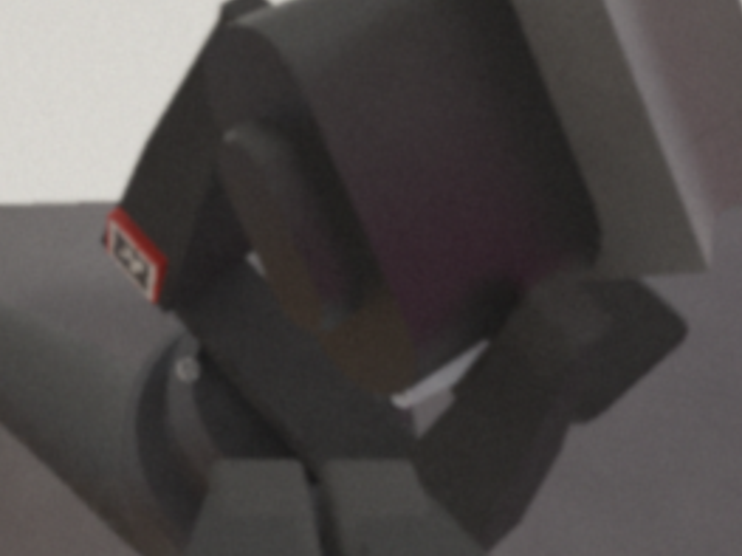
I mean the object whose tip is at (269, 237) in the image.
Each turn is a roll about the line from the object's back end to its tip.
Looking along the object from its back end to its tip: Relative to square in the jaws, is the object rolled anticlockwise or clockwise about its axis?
anticlockwise
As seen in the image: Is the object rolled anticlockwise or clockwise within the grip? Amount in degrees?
31° clockwise
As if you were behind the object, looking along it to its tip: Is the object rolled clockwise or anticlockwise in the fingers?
anticlockwise
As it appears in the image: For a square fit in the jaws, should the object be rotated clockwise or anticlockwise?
anticlockwise
